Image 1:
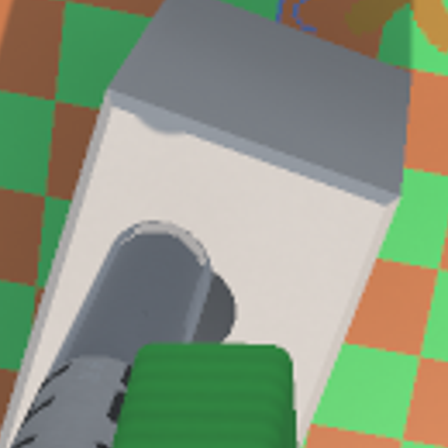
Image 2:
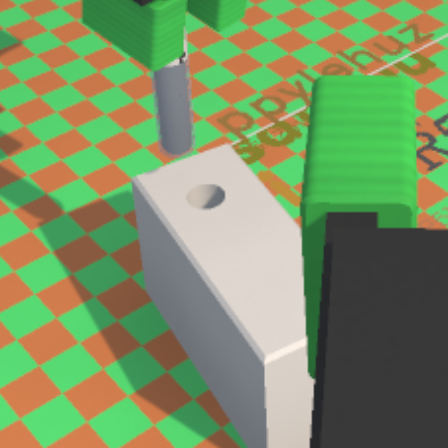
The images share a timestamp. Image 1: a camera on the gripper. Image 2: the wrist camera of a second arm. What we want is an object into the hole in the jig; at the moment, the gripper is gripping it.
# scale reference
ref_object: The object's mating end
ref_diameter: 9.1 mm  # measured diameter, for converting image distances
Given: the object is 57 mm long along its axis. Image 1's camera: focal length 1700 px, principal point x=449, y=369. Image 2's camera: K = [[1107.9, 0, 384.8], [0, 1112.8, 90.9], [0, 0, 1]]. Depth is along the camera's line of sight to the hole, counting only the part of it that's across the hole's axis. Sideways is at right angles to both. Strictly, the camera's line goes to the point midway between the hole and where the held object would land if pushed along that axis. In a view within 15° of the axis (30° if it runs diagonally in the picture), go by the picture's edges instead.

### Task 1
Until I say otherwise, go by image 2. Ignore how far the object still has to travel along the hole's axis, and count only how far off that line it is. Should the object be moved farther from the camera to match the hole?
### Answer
No
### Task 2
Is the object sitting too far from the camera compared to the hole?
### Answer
Yes
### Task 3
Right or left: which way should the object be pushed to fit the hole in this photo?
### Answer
It should be pushed to the right.
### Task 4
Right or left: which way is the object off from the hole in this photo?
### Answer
It's off to the left.
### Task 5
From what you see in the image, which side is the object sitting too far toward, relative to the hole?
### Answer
The left
